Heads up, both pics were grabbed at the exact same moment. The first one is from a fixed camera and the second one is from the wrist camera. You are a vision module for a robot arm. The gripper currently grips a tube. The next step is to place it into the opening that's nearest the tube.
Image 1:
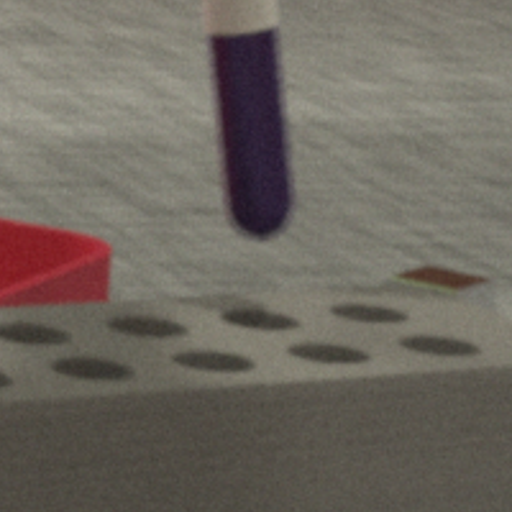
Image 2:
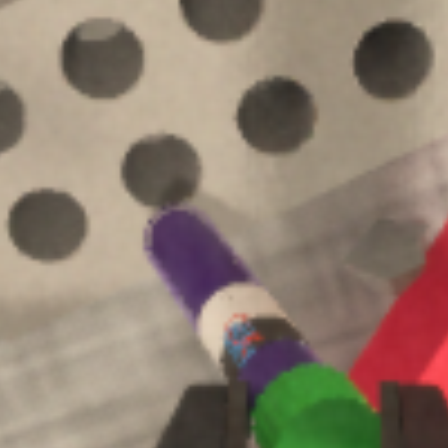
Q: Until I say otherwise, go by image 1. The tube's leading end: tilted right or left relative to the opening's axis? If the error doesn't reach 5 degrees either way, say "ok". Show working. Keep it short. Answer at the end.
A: Leading end at (263, 240)
30 mm back along its center line: (242, 29)
If it were straight, that would be at (282, 28)
The difference has a component of 40.5 px left
At about 7.24 px/mm, that's 40.5 / 7.24 = 5.6 mm
Its tail end leans asin(5.6 / 30) = 11° that way, so its leading end points right
Answer: Right
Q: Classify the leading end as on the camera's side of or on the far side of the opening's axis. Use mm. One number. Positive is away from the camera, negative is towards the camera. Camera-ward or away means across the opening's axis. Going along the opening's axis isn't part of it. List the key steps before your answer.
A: Image 1: leading end at (263, 240), opening at (261, 319)
Image 2: leading end at (170, 226), opening at (161, 172)
Let g be the gap along the axis, d the offset away from image 1's camera, and s the offset to the right in image 1
s ≈ -0.7 mm
In image 1 it looks 11.1 mm out along the axis: 0.97 g + 0.24 d = 11.1
In image 2 it looks 7.5 mm out along the axis: 0.37 g + 0.88 d - 0.29 s = 7.5
Solving: g = 10.5 mm, d = 3.9 mm
Answer: 3.9
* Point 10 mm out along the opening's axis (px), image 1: (267, 249)
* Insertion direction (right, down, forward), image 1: [-0.07, 0.95, 0.31]
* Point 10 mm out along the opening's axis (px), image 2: (167, 199)
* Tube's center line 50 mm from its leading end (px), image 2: (292, 396)
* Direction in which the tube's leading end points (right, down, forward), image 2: [-0.35, -0.50, 0.80]
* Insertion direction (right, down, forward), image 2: [-0.17, -0.52, 0.84]
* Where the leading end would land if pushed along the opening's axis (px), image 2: (163, 197)
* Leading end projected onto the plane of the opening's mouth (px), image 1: (256, 312)
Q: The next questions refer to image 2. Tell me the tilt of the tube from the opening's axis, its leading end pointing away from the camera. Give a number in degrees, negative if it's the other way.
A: -2
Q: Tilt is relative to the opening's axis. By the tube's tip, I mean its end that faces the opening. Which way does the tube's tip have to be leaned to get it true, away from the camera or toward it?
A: Away
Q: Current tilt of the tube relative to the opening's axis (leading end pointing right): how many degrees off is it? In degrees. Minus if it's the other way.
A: -11
